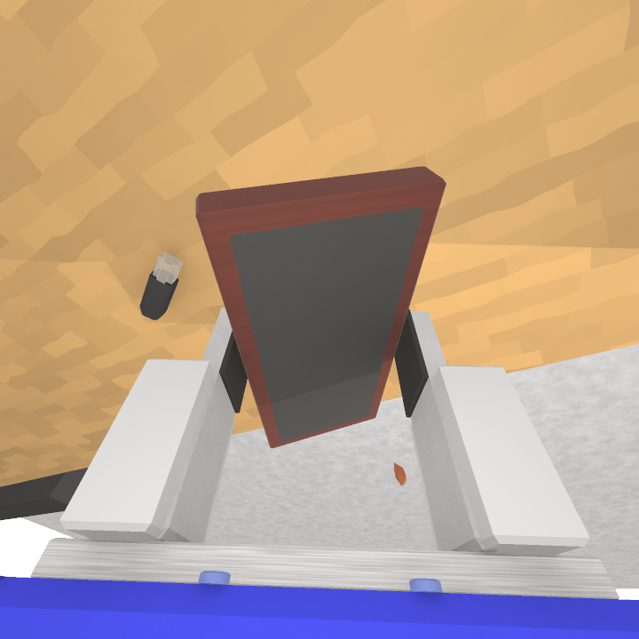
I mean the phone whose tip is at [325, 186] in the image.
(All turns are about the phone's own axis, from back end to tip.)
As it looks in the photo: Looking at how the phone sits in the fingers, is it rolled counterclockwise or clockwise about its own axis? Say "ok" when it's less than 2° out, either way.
Counterclockwise
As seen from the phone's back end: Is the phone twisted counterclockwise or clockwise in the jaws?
Clockwise
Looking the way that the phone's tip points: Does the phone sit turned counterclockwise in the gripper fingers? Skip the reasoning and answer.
No
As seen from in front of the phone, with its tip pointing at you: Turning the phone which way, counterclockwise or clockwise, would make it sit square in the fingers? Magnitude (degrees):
Clockwise, 18°
